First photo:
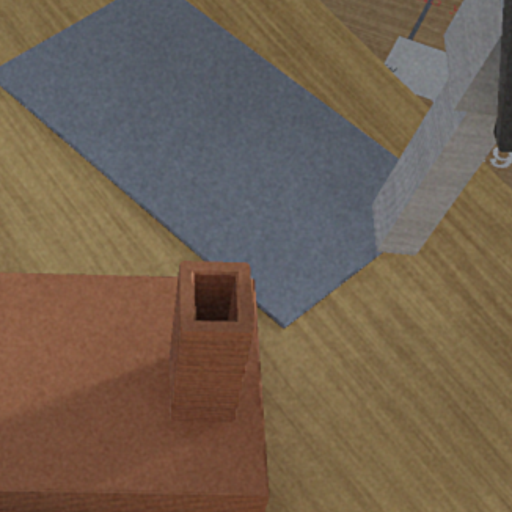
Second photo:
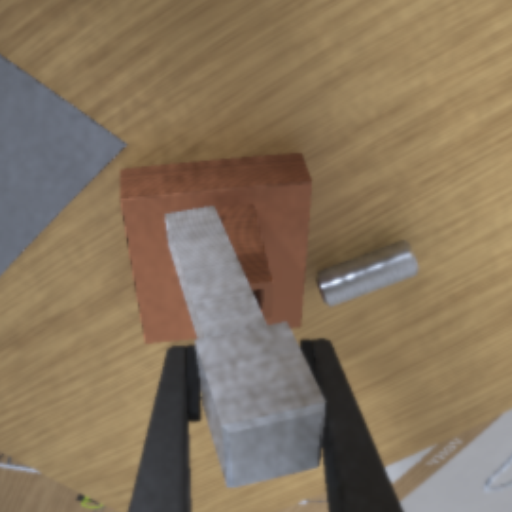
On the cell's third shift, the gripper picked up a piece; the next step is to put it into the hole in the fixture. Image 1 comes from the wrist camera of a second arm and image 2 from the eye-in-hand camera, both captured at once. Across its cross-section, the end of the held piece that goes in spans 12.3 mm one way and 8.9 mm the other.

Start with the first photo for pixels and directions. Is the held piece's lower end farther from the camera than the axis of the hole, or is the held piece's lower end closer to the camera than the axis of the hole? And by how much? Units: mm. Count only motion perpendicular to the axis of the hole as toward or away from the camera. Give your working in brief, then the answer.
The first photo: leading end at (392, 230), hole at (216, 296)
The second photo: leading end at (190, 223), hole at (241, 303)
Let g be the gap along the axis, d the offset away from the first photo's camera, and s the offset to the right in the first photo
s ≈ 33.8 mm
In the first photo it looks 20.0 mm out along the axis: 0.61 g + 0.79 d - 0.08 s = 20.0
In the second photo it looks -21.8 mm out along the axis: 0.73 g - 0.25 d - 0.63 s = -21.8
Solving: g = 7.2 mm, d = 23.2 mm
Answer: farther, 23.2 mm

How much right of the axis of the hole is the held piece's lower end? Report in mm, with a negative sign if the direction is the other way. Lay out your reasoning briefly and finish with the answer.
Leading end at (392, 230), hole at (216, 296)
Gap along the axis ≈ 7.5 mm
Pushed straight in, it lands at (385, 252)
Its miss has a component of 153.6 px right
Scale that way ≈ 4.55 px/mm
Offset = 153.6 / 4.55 = 33.8 mm
Answer: +33.8

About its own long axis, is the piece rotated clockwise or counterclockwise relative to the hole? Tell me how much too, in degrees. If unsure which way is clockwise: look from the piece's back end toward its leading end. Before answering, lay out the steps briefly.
Across its leading end, its midline runs from (375, 229) to (409, 232)
Matched to the hole, that would run from (375, 229) to (409, 232)
So it's rolled about 0°
Answer: 0°

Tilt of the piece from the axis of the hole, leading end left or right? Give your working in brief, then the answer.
Leading end at (392, 230)
50 mm back along its center line: (489, 83)
If it were straight, that would be at (451, 55)
The difference has a component of 42.8 px right
At about 5.54 px/mm, that's 42.8 / 5.54 = 7.7 mm
Its back end leans asin(7.7 / 50) = 9° that way, so its leading end points left
Answer: left
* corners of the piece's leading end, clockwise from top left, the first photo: (373, 207), (407, 211), (411, 254), (377, 250)
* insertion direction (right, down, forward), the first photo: [-0.04, 0.55, 0.83]
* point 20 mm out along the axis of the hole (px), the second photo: (250, 354)
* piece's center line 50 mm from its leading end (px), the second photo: (240, 358)
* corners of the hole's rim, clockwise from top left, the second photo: (219, 294), (262, 290), (261, 311), (221, 315)
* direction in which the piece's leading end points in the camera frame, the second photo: [-0.25, -0.61, 0.76]
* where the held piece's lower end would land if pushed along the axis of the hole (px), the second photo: (188, 205)

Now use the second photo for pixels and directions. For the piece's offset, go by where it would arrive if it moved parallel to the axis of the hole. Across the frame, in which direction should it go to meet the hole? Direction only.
right

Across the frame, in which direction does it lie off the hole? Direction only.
left
